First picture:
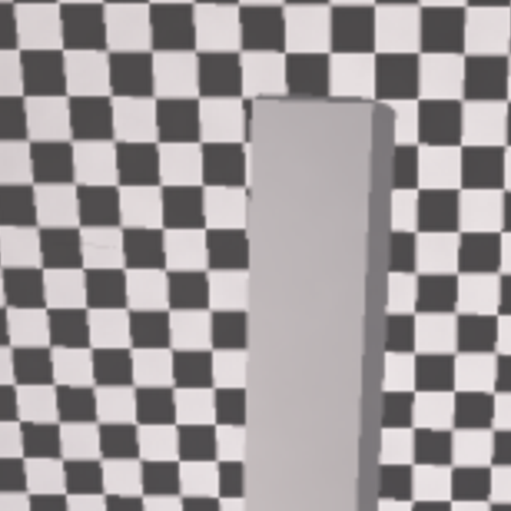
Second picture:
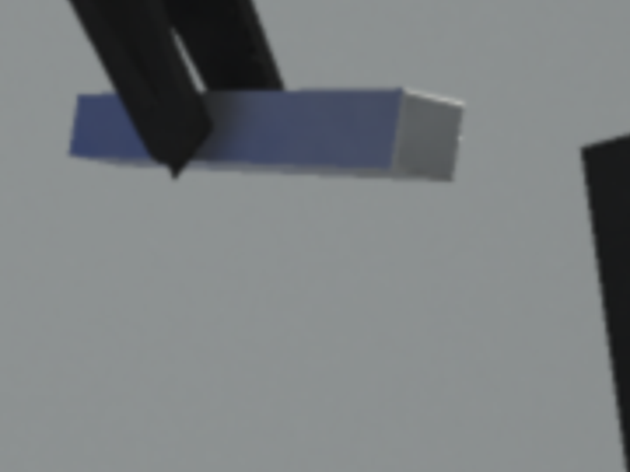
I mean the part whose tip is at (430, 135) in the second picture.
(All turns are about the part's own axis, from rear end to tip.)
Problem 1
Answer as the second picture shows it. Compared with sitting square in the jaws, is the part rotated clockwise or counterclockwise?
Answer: Clockwise
